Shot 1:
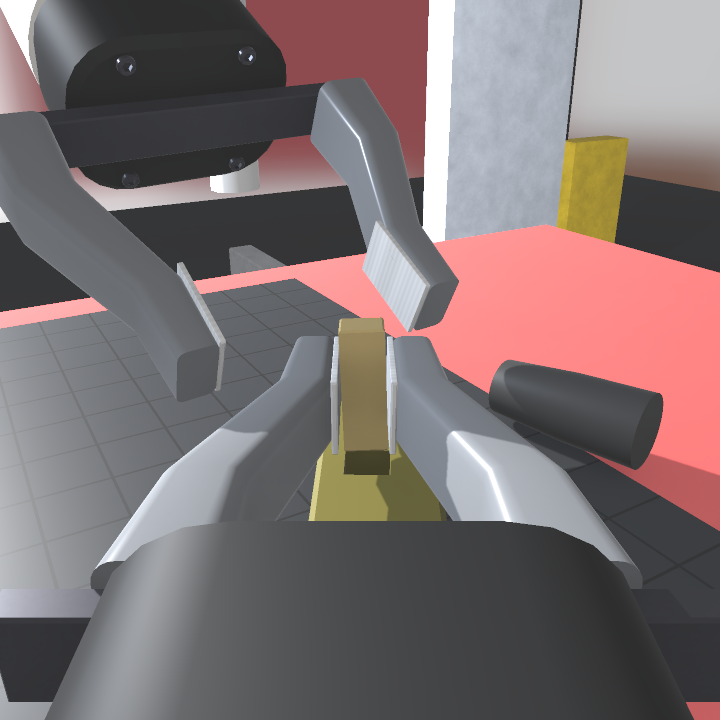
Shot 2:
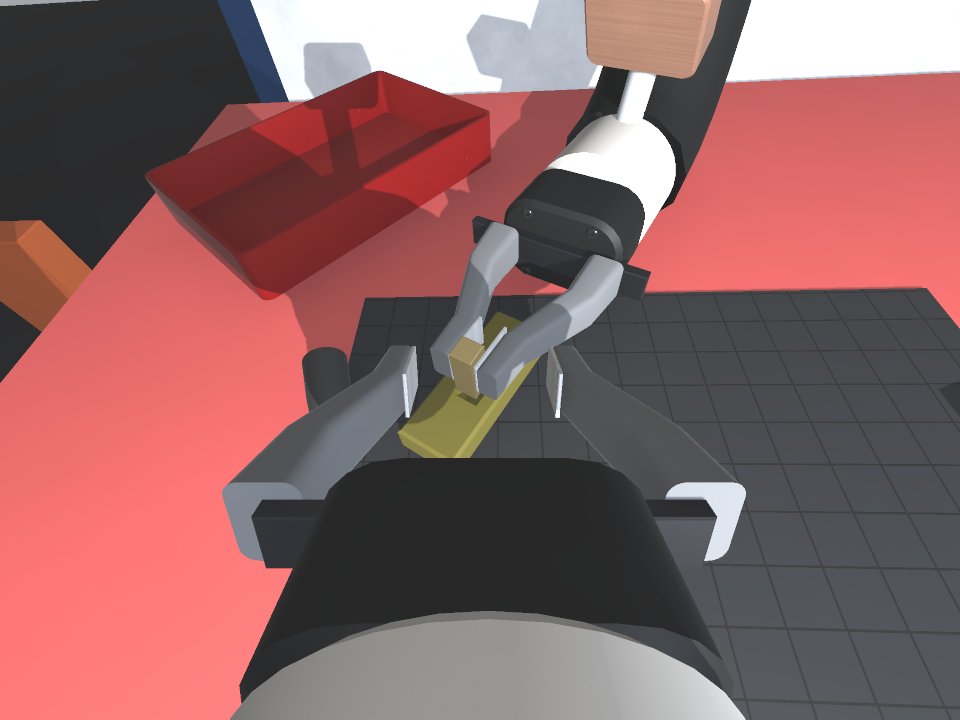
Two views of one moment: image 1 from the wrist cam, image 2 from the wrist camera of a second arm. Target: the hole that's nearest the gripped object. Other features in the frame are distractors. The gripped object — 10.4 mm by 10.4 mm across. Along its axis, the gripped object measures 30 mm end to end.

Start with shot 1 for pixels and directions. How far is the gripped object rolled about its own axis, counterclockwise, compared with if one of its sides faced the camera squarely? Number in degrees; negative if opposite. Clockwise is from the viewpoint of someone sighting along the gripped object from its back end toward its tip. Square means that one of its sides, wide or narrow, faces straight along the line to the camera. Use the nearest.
-1
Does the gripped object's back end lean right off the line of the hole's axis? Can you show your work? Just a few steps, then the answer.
Tip at [366, 442]
20 mm back along its center line: [363, 364]
If it were straight, that would be at [365, 366]
The difference has a component of 2.9 px left
At about 4.33 px/mm, that's 2.9 / 4.33 = 0.7 mm
Its back end leans asin(0.7 / 20) = 2° that way, so its tip points right
=> no
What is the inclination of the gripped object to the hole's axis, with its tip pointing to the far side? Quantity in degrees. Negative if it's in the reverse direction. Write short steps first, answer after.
Tip at [366, 442]
20 mm back along its center line: [363, 364]
If it were straight, that would be at [365, 366]
The difference has a component of 2.5 px to the far side
At about 1.77 px/mm, that's 2.5 / 1.77 = 1.4 mm
Its back end leans asin(1.4 / 20) = 4° that way, so its tip points to the near side
=> -4
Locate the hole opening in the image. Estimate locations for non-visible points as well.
[367, 462]
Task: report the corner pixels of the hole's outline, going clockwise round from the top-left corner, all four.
[345, 450], [389, 450], [390, 474], [343, 474]
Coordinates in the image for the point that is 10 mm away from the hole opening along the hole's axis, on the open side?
[367, 426]
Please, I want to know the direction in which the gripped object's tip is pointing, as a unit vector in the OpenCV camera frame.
[0.04, 0.94, 0.34]
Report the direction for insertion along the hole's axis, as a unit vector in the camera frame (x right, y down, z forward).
[0.01, 0.92, 0.40]
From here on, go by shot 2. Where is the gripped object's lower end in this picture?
[472, 385]
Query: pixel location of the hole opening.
[472, 391]
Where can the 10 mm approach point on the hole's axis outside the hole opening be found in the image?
[471, 379]
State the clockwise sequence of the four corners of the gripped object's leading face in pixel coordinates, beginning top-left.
[469, 373], [486, 382], [475, 398], [458, 389]
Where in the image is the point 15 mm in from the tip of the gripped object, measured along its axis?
[469, 368]
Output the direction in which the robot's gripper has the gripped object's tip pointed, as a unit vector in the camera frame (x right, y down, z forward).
[0.06, 0.53, 0.85]
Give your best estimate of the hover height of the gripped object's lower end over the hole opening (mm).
5.6
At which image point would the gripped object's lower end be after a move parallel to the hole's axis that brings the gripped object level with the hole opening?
[473, 392]
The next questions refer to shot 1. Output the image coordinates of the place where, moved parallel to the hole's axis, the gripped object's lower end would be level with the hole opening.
[366, 461]
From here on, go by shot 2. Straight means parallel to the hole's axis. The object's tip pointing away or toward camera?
away
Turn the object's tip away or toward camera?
toward
